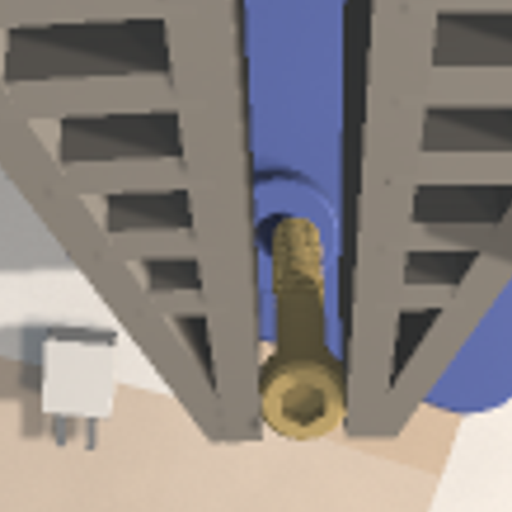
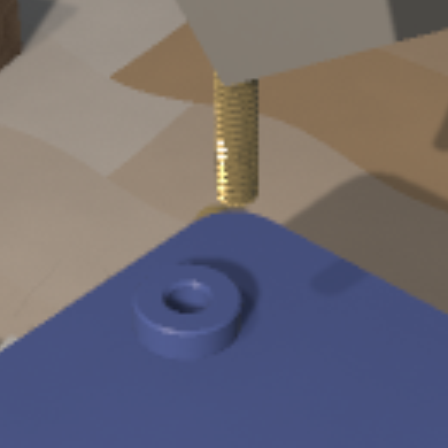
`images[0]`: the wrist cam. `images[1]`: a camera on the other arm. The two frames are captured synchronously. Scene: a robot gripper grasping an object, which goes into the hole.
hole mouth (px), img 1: (277, 237)
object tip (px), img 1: (296, 237)
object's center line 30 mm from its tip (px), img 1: (302, 380)
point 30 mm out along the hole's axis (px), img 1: (278, 345)
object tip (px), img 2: (237, 195)
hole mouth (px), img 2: (187, 296)
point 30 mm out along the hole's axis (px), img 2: (192, 70)
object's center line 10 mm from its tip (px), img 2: (236, 113)
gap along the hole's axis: 17.2 mm
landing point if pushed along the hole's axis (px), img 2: (230, 316)
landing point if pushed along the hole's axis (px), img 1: (294, 184)
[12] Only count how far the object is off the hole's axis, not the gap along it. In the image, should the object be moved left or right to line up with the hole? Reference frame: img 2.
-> Left
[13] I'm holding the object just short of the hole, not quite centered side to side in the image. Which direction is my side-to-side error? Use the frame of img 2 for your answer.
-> Rightward.
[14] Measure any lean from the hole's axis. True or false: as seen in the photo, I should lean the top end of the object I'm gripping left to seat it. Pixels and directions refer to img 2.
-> False
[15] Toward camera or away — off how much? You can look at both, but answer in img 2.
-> 3.8 mm toward the camera.
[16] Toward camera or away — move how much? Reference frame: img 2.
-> 3.8 mm away from the camera.
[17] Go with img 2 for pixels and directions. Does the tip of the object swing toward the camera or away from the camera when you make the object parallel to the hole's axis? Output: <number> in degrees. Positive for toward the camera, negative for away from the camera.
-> -1
